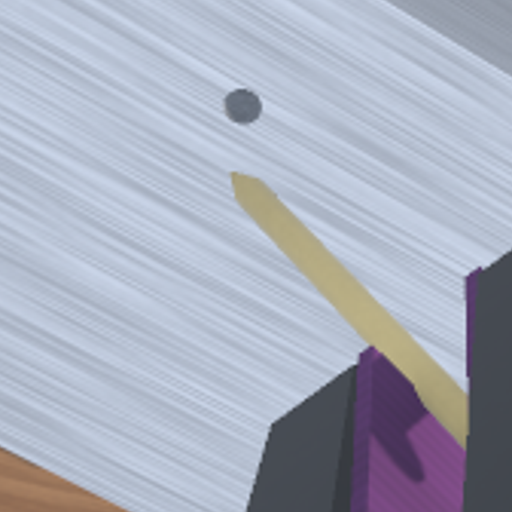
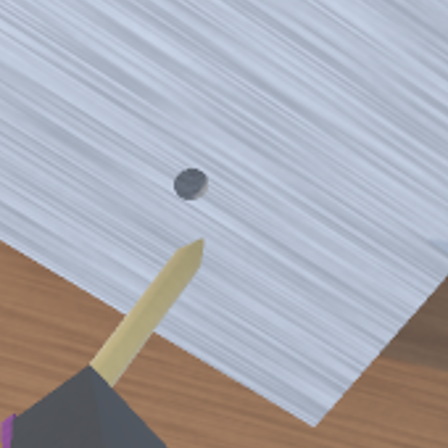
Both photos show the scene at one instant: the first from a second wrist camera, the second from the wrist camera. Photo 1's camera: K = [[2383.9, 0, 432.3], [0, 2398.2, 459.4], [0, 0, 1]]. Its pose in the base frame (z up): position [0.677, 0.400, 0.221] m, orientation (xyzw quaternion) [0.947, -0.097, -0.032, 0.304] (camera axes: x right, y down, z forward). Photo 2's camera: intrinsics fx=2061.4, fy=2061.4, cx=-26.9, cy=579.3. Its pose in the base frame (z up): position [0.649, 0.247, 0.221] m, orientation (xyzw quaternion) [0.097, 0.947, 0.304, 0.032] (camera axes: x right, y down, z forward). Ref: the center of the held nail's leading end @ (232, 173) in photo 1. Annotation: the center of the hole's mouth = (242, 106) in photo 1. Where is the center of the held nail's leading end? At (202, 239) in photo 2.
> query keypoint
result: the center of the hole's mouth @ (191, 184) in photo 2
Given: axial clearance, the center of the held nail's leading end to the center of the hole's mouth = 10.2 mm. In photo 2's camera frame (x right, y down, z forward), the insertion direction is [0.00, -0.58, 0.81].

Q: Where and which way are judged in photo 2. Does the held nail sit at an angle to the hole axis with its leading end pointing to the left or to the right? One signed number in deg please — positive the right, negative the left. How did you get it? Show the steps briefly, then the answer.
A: Leading end at (202, 239)
20 mm back along its center line: (106, 368)
If it were straight, that would be at (227, 365)
The difference has a component of 119.9 px to the left
At about 13.98 px/mm, that's 119.9 / 13.98 = 8.6 mm
Its rear end leans asin(8.6 / 20) = 25° that way, so its leading end points to the right
Final answer: 25

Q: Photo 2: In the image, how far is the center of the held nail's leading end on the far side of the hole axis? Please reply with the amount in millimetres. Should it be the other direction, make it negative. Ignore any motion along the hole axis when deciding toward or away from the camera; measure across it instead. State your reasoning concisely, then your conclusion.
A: Photo 2: leading end at (202, 239), hole at (191, 184)
Photo 1: leading end at (232, 173), hole at (242, 106)
Let g be the gap along the axis, d the offset away from photo 2's camera, and s the offset to the right in photo 2
s ≈ 0.0 mm
In photo 2 it looks 4.4 mm out along the axis: 0.43 g + 0.9 d = 4.4
In photo 1 it looks 4.7 mm out along the axis: 0.46 g - 0.81 d + 0.36 s = 4.7
Solving: g = 10.2 mm, d = 0.0 mm
Final answer: 0.0

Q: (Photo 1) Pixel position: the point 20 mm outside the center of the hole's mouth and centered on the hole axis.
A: (222, 245)

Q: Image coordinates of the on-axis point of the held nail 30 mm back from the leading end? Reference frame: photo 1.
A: (409, 361)

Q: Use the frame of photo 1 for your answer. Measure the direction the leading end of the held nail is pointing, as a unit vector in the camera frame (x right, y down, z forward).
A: [-0.43, -0.47, 0.77]

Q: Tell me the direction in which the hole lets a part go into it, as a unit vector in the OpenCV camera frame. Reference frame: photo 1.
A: [0.00, -0.58, 0.81]

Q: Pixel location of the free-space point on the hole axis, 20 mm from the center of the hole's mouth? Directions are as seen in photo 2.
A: (213, 297)

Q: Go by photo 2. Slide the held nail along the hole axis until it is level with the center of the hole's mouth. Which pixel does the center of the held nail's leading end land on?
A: (191, 185)

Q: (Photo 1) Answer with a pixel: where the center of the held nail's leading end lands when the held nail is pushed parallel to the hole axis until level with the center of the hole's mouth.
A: (241, 106)
